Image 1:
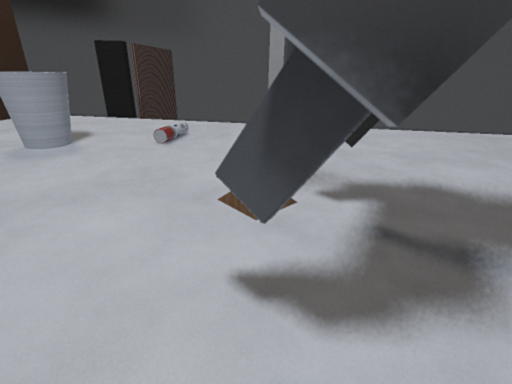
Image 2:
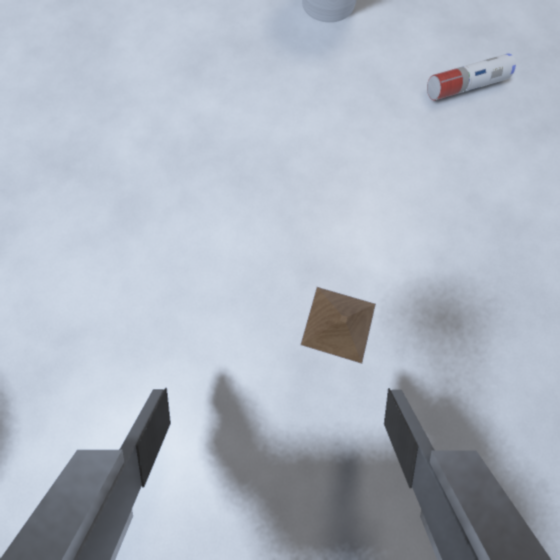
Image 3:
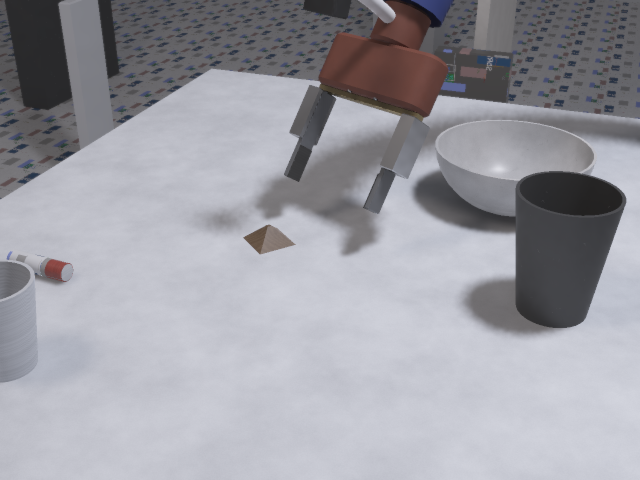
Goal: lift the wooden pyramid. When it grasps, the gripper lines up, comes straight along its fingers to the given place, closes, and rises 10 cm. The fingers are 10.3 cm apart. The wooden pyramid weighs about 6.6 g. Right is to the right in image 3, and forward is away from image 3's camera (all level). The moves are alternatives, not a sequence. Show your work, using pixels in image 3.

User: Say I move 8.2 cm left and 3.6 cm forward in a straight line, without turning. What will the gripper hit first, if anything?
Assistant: Path of the gripper's tip: (329, 194) to (250, 178)
Height above the table: 5.0 cm to 5.0 cm
Nothing is in the way.
Answer: Nothing

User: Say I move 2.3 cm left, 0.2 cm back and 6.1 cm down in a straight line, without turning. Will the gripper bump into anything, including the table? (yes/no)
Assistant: Path of the gripper's tip: (329, 194) to (306, 247)
Height above the table: 5.0 cm to -1.1 cm
After 4.9 cm, a finger hits the table at (355, 253).
Answer: yes
